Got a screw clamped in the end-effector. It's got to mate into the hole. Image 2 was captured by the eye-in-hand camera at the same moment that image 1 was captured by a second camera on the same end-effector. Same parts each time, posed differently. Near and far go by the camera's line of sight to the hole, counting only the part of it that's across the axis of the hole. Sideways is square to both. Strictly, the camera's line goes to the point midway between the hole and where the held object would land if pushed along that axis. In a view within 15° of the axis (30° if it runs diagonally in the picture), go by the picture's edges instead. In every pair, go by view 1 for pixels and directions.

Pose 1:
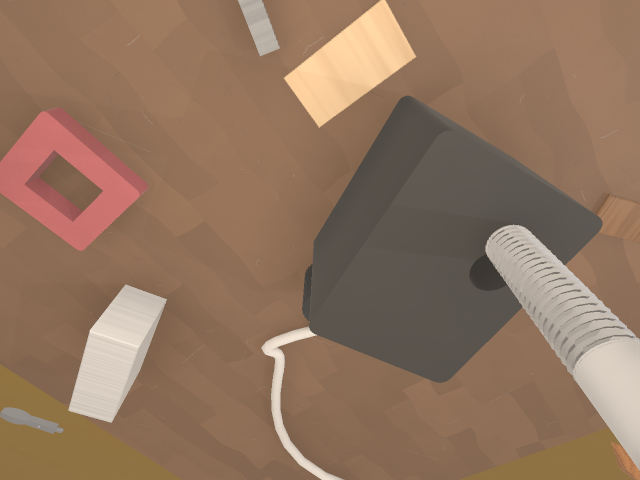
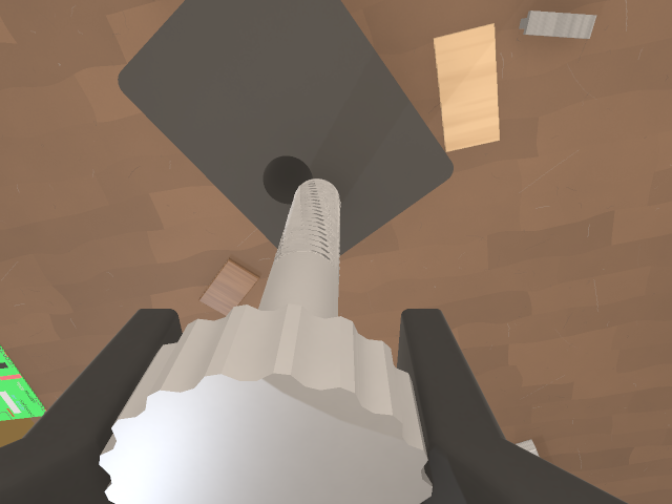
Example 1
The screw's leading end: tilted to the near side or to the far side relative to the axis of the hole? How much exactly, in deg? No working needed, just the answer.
0°

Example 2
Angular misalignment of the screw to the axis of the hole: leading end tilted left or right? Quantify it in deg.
0°

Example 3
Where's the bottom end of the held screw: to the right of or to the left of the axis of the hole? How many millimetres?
right, 9.4 mm

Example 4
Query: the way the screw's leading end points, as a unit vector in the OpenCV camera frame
[0.00, -0.48, 0.88]

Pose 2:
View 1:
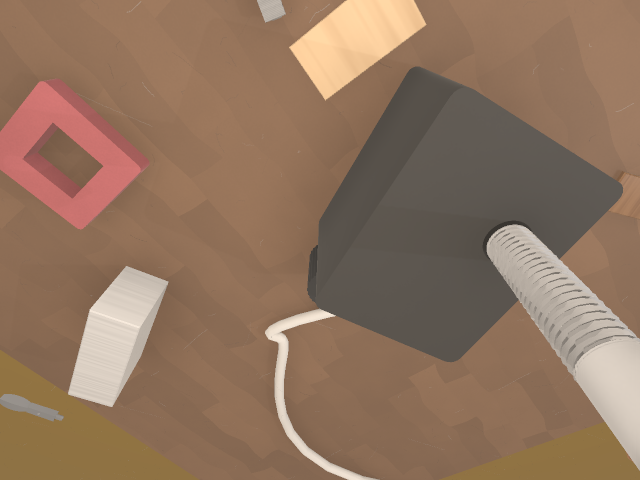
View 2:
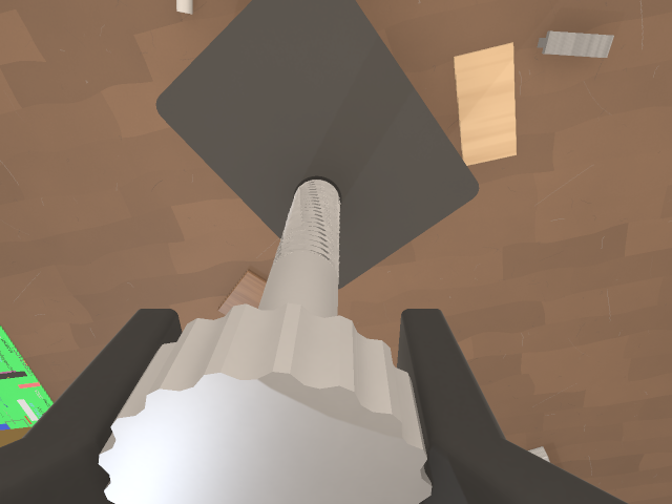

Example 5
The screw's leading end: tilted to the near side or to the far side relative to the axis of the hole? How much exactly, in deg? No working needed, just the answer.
0°

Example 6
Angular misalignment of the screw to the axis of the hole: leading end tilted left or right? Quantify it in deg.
0°

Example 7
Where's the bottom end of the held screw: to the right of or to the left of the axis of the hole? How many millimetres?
0.0 mm

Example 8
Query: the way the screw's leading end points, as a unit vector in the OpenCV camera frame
[0.00, -0.48, 0.88]

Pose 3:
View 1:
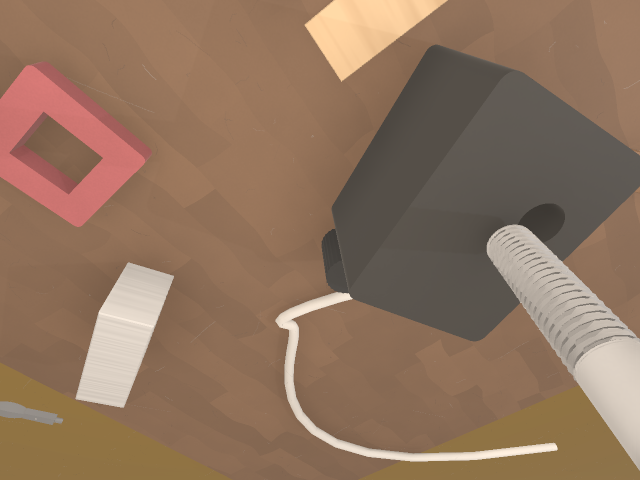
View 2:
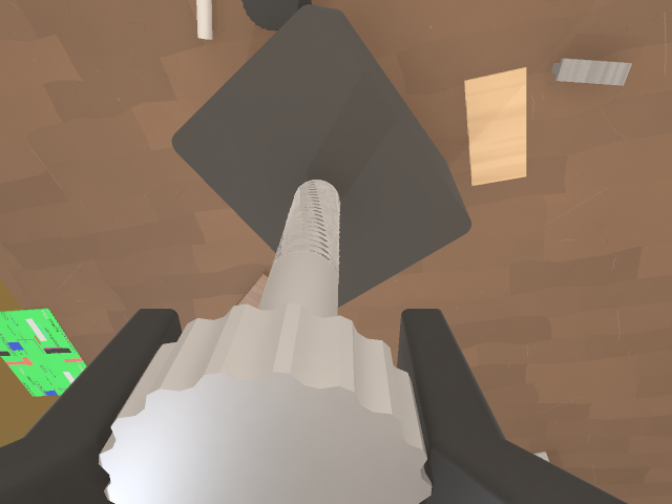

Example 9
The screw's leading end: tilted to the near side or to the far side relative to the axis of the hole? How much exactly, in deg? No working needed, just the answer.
far side, 6°

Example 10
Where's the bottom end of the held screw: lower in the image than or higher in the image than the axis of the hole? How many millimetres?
lower, 11.5 mm

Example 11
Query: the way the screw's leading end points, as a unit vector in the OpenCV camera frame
[0.00, -0.48, 0.88]

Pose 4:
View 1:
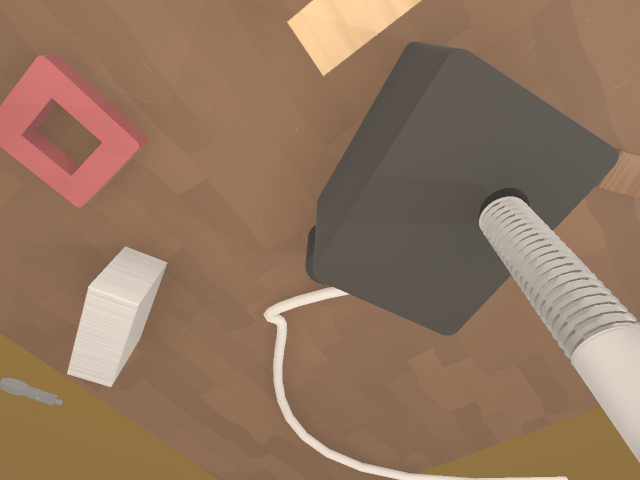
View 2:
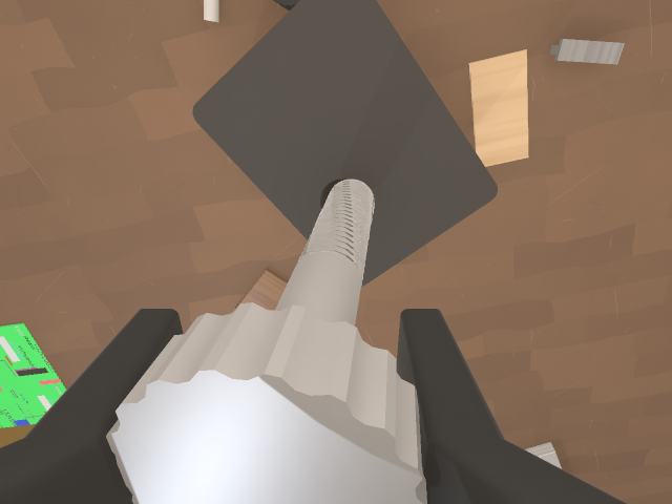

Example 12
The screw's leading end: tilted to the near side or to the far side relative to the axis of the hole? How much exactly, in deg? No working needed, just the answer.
near side, 7°

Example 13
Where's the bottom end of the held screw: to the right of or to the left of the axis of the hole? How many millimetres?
left, 1.6 mm

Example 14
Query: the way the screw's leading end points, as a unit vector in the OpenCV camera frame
[-0.05, -0.58, 0.81]

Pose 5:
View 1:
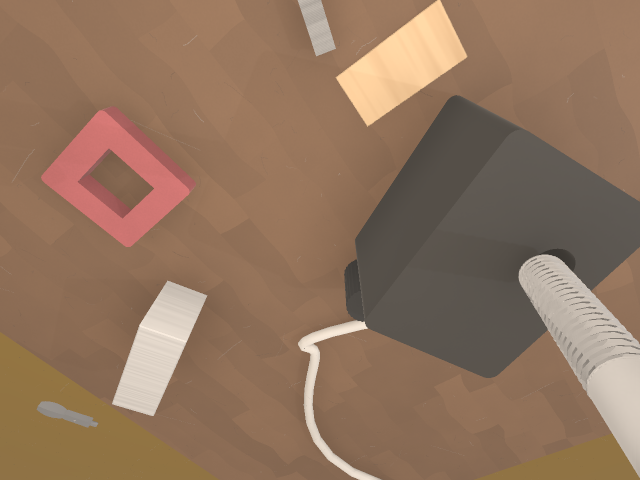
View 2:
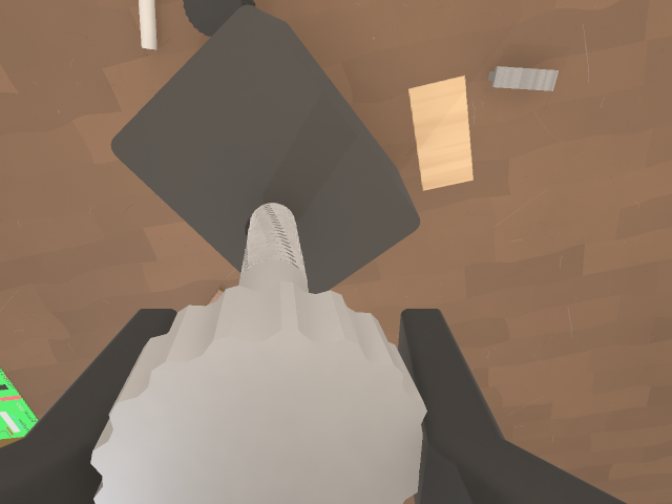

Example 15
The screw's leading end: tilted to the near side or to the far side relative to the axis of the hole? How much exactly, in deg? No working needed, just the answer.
far side, 11°

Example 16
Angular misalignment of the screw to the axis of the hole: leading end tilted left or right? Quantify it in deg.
right, 2°

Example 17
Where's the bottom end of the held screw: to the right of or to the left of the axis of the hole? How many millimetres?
left, 3.5 mm

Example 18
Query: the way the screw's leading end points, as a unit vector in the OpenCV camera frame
[0.17, -0.37, 0.91]
